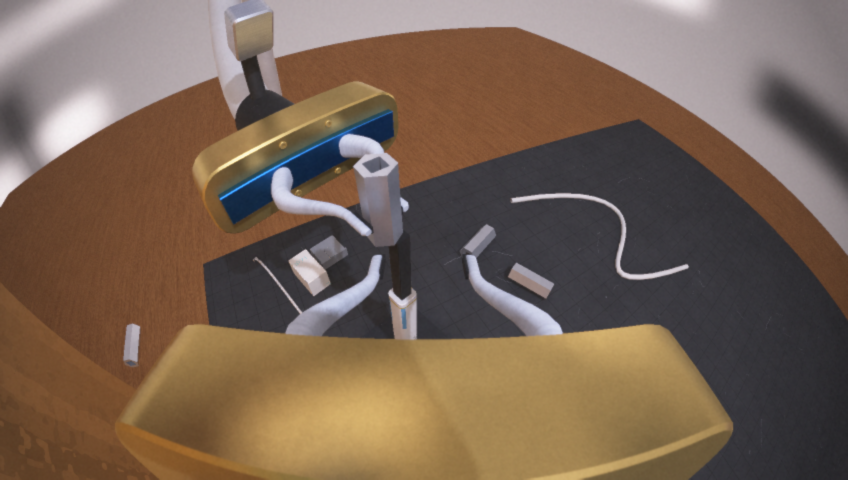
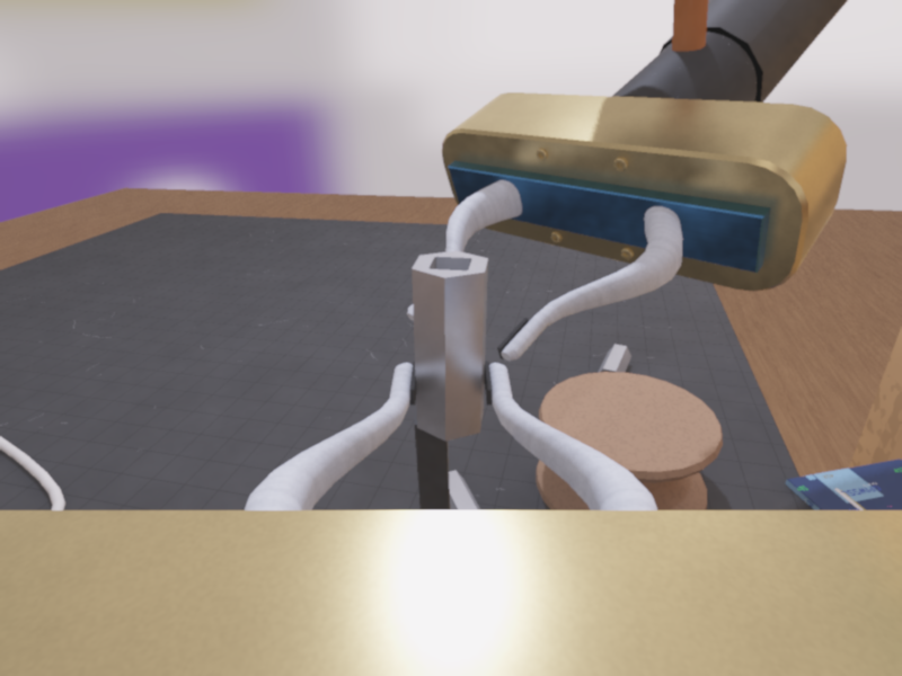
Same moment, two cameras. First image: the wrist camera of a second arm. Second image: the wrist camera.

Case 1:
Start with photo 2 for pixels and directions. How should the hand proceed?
Twist the held object 8 deg counterclockwise, as seen from its rear end. Move the held object 5.9 mm left and 5.2 mm away from the camera. Then guide it straight on.
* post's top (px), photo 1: [398, 235]
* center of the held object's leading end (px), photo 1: [384, 234]
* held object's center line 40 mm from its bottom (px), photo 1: [377, 177]
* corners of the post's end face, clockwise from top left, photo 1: [386, 234], [399, 226], [410, 235], [397, 244]
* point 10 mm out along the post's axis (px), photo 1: [397, 222]
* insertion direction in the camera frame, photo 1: [-0.02, 0.67, 0.74]
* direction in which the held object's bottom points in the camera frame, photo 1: [0.00, 0.66, 0.75]
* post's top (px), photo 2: [430, 415]
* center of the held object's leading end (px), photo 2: [450, 420]
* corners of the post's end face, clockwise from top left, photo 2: [415, 406], [446, 406], [446, 424], [413, 424]
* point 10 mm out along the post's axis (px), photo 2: [429, 386]
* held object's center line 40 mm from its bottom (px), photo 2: [450, 292]
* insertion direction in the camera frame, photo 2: [0.03, 0.89, 0.45]
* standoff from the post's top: 1.4 mm
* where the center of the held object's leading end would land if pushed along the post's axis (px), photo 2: [451, 424]
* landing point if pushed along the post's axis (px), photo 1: [384, 236]
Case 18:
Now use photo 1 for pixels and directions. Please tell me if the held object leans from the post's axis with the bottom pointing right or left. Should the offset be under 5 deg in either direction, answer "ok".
ok
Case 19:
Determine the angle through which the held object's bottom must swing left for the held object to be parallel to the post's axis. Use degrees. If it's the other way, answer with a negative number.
1
